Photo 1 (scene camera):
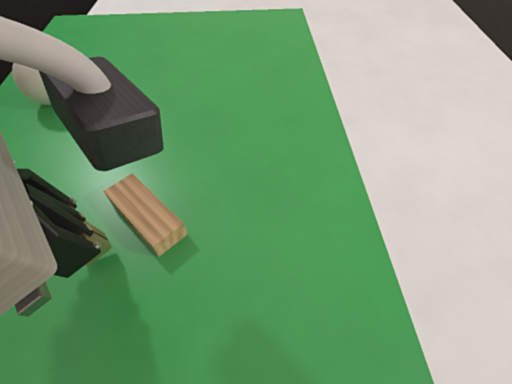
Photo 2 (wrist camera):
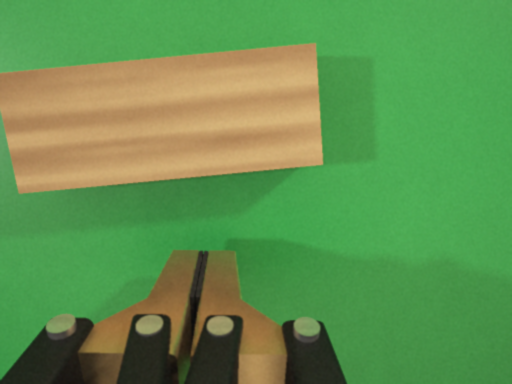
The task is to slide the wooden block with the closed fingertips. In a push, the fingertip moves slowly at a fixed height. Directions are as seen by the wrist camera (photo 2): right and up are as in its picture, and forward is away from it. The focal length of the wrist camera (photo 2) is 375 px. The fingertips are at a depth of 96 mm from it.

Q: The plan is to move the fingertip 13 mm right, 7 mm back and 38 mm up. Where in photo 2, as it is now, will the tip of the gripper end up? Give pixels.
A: (254, 129)

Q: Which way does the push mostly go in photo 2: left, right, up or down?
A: up

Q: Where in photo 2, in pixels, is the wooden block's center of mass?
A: (170, 120)

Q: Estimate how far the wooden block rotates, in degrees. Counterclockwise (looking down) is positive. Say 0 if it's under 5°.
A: 29

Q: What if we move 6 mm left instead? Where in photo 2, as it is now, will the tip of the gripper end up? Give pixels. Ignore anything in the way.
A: (182, 285)

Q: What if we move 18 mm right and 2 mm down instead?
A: (273, 292)

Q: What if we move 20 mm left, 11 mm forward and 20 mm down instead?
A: (140, 344)

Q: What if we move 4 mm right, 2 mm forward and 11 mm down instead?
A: (221, 322)
